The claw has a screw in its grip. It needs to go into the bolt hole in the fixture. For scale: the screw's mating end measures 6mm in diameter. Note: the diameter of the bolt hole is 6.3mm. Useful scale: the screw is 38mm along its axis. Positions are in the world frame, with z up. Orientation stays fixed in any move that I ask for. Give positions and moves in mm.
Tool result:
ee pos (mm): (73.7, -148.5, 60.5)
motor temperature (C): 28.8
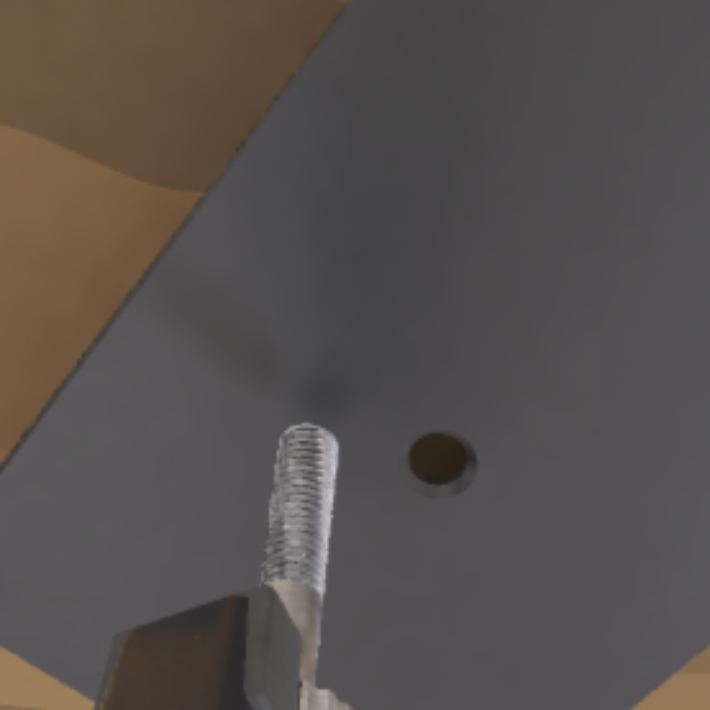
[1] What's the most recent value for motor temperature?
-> 28.8 C
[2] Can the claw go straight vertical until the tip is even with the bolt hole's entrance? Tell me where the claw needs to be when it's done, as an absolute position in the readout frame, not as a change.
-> (73.7, -148.5, 55.8)
